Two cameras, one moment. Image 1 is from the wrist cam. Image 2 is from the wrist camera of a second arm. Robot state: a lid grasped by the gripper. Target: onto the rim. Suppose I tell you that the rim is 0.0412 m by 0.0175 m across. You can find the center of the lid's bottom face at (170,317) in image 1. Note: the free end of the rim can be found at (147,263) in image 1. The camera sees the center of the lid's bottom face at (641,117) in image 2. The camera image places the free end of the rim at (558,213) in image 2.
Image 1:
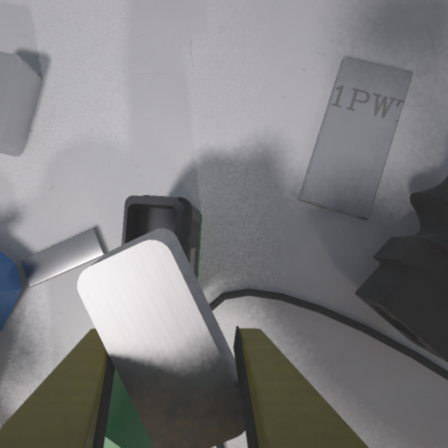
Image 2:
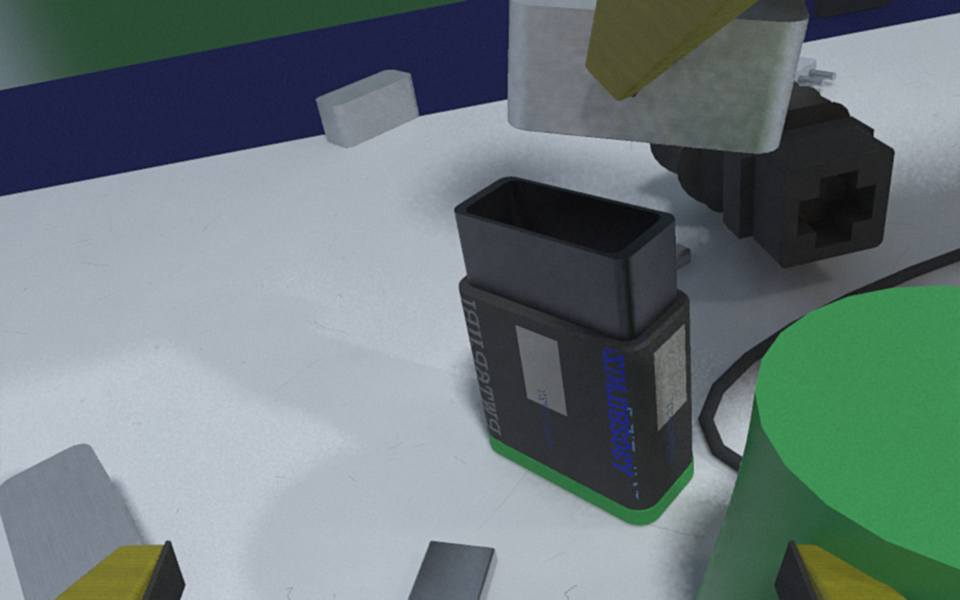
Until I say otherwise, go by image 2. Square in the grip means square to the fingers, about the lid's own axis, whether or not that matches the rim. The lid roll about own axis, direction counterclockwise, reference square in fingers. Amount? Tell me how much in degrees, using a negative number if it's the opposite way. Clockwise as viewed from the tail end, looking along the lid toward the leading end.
25
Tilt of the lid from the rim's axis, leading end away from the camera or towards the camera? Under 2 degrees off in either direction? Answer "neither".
neither
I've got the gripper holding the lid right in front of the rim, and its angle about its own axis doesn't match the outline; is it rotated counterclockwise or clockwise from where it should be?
It's rotated 29° counterclockwise from where it should be.
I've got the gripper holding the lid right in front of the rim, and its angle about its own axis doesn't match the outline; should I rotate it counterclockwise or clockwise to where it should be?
Rotate it 29° clockwise.
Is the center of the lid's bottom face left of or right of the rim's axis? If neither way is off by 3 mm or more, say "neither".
right
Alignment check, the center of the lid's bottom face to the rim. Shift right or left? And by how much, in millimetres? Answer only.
16.2 mm left
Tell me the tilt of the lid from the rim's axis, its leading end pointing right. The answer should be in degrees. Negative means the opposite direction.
-9
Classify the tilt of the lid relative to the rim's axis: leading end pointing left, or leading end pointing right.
left
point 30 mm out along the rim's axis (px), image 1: (120,270)
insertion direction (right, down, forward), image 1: [0.14, 0.08, 0.99]
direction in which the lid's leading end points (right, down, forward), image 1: [0.07, -0.07, 1.00]
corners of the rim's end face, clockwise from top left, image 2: (448,210), (506,174), (681,215), (624,262)
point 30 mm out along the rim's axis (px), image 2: (539,53)
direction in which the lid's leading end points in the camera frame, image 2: [0.00, 0.81, 0.58]
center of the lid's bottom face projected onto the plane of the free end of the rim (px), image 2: (645,201)
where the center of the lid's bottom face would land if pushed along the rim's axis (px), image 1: (178,306)
